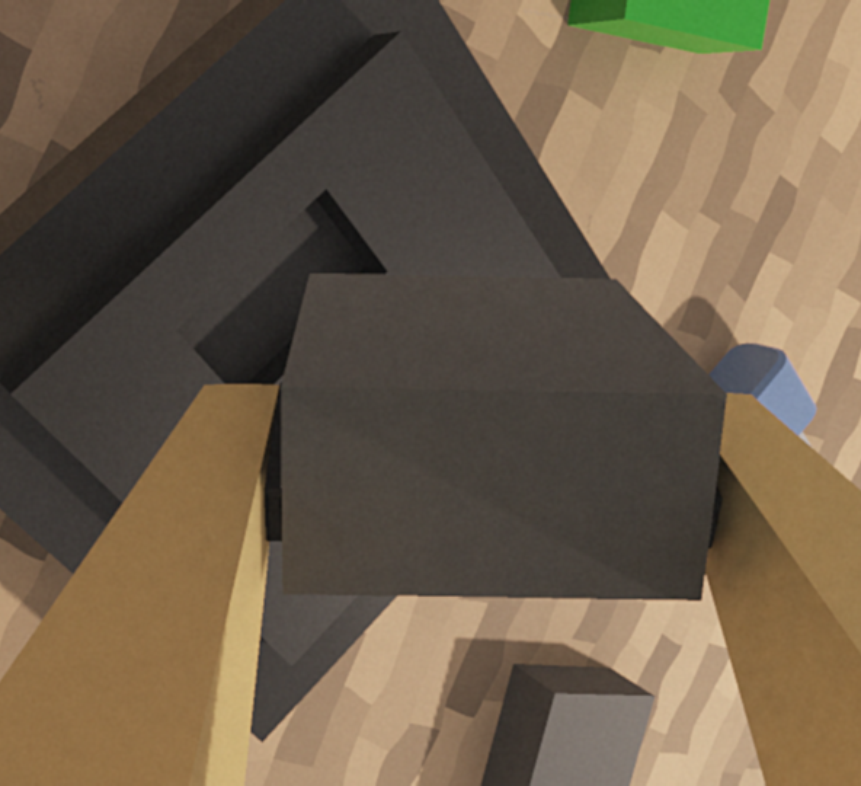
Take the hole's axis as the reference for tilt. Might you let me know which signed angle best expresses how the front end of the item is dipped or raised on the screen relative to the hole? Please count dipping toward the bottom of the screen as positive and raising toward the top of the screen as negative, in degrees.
-14°
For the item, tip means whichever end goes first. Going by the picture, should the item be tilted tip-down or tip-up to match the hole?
tip-down
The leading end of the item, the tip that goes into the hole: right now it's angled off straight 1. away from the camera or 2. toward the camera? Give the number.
1
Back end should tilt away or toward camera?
away
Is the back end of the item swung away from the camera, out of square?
No
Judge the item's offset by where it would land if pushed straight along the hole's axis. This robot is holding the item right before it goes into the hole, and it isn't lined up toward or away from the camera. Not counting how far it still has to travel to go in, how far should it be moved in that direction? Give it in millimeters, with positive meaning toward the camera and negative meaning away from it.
-12.4 mm
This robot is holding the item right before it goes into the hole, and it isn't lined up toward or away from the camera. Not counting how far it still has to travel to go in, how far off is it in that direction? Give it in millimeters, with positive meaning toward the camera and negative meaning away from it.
+12.4 mm
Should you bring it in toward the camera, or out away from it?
Out away from it
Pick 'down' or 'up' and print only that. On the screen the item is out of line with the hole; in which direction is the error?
up
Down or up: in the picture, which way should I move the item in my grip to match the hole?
down
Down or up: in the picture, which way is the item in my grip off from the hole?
up
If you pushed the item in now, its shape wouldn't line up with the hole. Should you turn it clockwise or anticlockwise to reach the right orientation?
Turn it anticlockwise.
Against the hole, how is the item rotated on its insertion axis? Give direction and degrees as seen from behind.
Clockwise 39°
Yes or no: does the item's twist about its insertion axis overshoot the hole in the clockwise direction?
Yes
